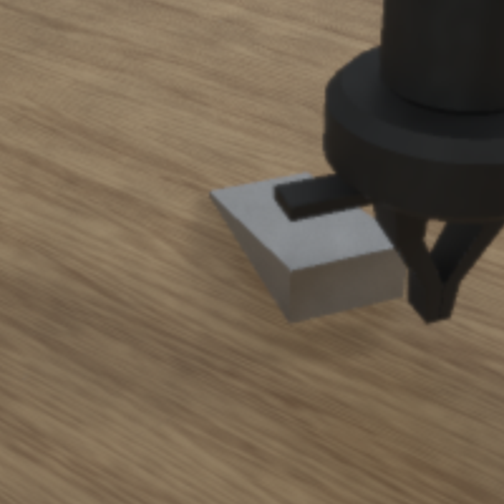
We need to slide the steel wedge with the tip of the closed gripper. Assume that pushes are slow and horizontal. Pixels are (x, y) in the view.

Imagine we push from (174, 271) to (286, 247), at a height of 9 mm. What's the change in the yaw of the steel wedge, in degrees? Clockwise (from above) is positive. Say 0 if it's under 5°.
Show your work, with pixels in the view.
In the view, it goes mostly right.
The center of mass is at (311, 242).
The push's line passes through the center of mass.
Pushing right, through the center of mass, slides it with almost no turn.
Answer: 0
